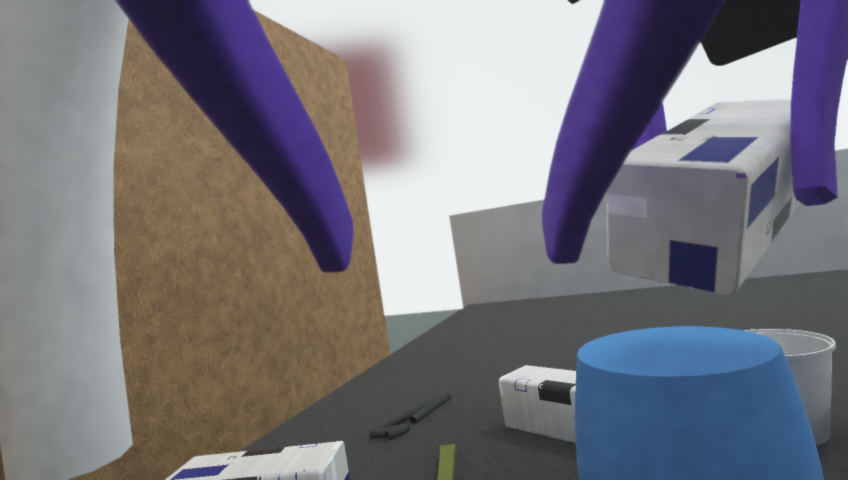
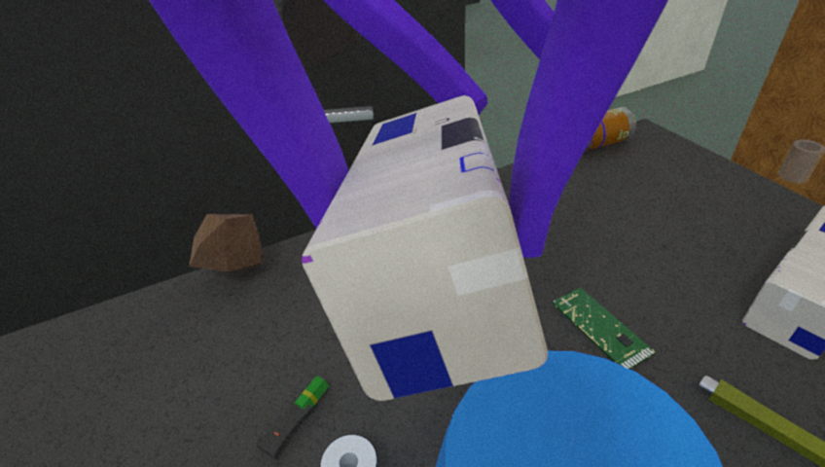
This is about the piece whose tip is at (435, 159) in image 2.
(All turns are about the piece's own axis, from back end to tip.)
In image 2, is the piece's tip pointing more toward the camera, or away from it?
away
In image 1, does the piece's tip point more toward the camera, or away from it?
toward
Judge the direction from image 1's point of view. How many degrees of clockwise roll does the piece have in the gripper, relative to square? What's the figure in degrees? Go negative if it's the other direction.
14
